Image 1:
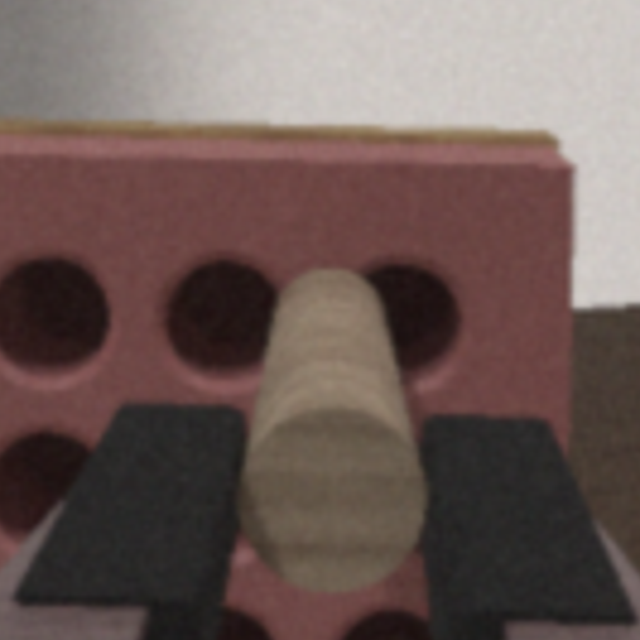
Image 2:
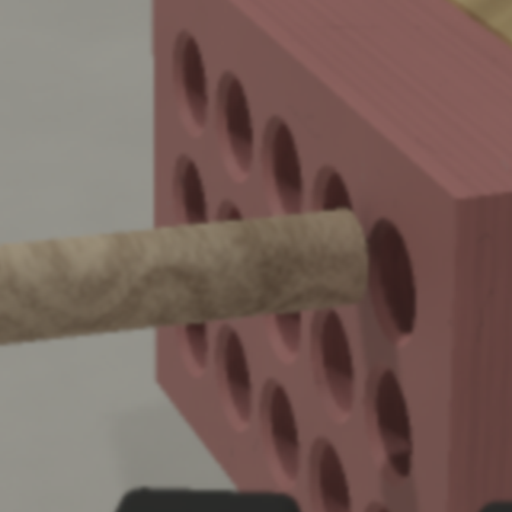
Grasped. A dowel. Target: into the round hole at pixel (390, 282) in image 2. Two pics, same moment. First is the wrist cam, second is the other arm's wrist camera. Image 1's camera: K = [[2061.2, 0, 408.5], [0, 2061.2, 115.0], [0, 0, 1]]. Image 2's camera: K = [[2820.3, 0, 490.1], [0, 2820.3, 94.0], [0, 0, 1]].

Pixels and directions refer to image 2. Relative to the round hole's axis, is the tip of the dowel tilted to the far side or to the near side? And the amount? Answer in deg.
1 degree to the far side

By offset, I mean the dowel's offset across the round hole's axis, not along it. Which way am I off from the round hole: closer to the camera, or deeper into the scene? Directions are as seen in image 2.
Deeper into the scene.

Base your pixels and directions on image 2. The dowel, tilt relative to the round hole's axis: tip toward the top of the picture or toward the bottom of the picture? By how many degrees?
2 degrees down

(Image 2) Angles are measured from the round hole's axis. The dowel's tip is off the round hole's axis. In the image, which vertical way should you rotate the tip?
Up
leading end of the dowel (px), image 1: [329, 323]
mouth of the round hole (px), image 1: [401, 325]
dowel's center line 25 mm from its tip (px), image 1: [329, 356]
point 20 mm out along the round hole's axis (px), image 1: [406, 359]
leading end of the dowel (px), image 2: [349, 257]
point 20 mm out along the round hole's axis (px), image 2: [224, 306]
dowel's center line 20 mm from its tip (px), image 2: [185, 274]
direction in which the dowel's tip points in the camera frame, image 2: [0.91, -0.08, 0.42]
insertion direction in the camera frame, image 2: [0.91, -0.11, 0.40]
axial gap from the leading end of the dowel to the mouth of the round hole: 2 mm
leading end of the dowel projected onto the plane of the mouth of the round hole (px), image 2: [366, 254]
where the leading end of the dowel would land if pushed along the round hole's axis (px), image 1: [329, 319]

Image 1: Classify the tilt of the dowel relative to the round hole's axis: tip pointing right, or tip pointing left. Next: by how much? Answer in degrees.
1 degree left
